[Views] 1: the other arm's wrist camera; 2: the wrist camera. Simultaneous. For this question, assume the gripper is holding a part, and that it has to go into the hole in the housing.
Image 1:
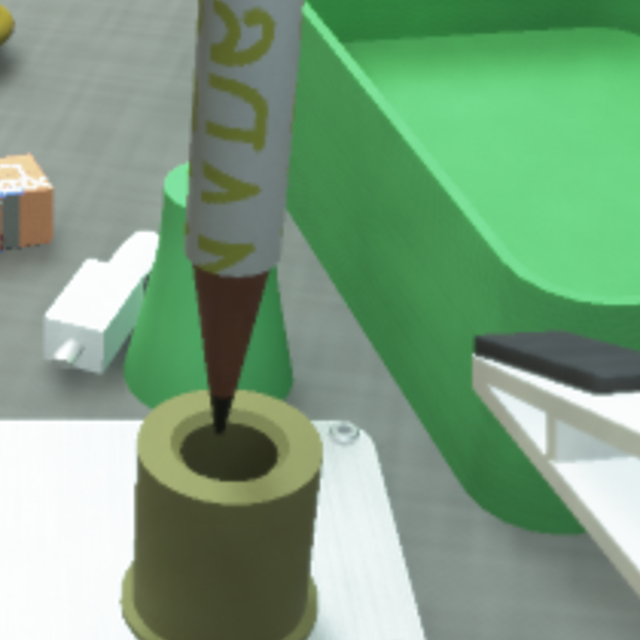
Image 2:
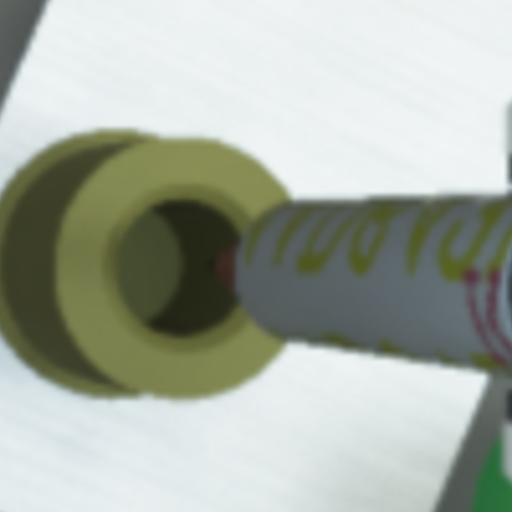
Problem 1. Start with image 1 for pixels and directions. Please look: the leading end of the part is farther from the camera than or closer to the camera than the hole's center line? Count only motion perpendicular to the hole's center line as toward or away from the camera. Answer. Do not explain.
farther

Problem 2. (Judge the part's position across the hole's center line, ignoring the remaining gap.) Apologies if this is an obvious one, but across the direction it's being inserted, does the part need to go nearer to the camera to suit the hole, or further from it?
nearer

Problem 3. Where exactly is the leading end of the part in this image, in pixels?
(219, 432)

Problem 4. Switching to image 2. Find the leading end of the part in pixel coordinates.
(214, 266)

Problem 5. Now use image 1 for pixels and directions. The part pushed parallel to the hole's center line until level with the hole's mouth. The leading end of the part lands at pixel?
(219, 433)

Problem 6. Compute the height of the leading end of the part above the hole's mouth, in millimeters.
0.2 mm

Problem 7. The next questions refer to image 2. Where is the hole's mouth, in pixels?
(186, 268)

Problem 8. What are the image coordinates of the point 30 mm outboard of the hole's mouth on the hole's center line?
(266, 273)

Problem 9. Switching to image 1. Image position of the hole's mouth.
(229, 444)

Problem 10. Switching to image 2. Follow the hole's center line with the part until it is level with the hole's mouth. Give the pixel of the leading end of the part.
(214, 266)

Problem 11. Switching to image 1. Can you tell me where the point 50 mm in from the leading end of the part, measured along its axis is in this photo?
(240, 147)

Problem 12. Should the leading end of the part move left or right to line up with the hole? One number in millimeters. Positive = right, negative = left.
1.8

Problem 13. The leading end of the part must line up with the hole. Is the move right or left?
right

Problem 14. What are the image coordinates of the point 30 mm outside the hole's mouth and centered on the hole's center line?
(241, 279)

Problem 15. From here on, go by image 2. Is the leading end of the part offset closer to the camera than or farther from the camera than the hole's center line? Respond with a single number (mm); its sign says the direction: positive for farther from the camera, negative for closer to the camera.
3.1

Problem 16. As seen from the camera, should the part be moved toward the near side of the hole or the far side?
near

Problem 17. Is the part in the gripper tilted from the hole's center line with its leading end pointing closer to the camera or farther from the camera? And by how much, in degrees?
0 degrees
